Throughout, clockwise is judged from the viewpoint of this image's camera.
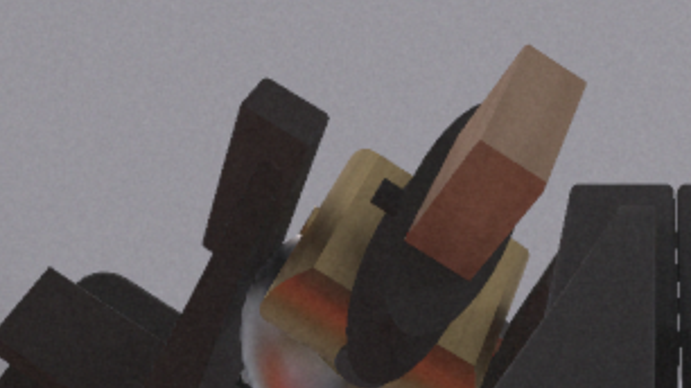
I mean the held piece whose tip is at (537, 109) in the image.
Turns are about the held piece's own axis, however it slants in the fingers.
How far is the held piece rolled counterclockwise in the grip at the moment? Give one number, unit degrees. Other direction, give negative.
+4.1
